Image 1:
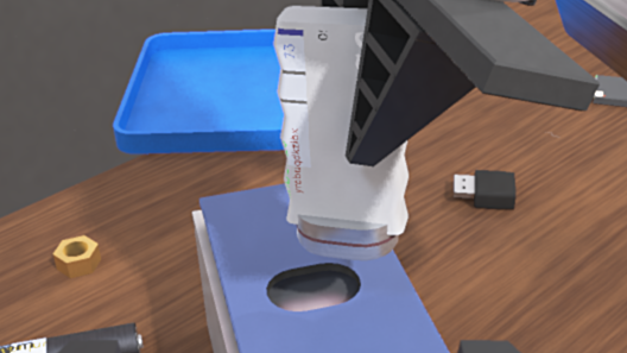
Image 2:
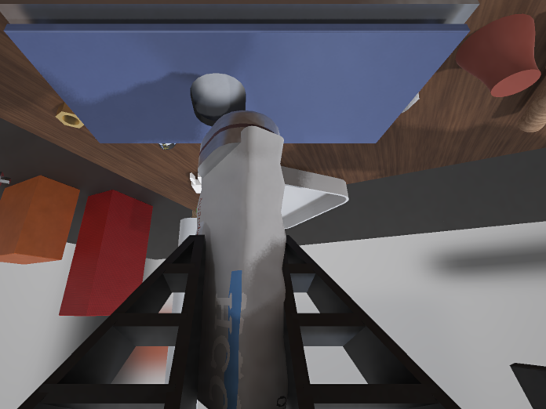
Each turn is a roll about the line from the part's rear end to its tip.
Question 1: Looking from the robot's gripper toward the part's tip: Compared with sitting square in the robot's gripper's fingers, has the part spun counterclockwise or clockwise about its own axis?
Clockwise
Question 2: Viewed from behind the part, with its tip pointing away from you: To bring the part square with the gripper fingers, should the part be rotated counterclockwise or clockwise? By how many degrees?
29.5° counterclockwise
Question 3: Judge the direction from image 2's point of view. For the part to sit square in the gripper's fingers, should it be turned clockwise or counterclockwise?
Counterclockwise
